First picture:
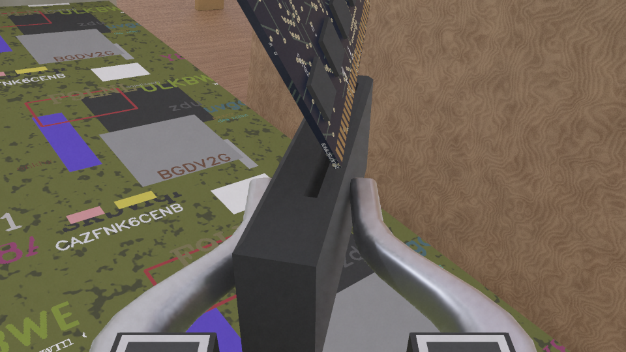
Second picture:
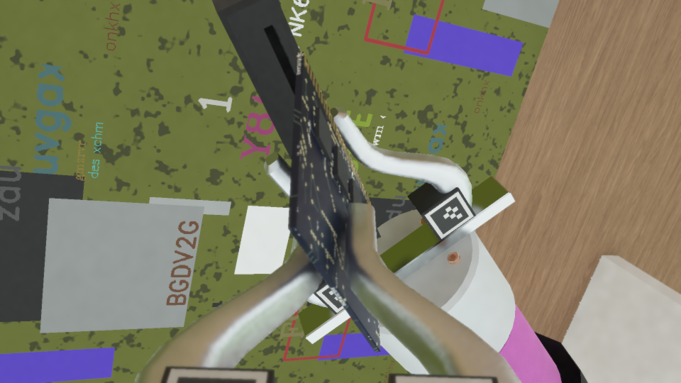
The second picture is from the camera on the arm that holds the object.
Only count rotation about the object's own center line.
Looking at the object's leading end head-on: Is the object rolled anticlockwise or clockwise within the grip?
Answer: clockwise
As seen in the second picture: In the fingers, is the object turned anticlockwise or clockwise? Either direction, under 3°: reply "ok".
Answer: anticlockwise
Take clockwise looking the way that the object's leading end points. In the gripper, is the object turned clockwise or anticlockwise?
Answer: anticlockwise
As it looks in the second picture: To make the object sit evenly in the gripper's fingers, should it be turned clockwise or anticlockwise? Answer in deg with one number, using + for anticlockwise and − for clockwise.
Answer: -18
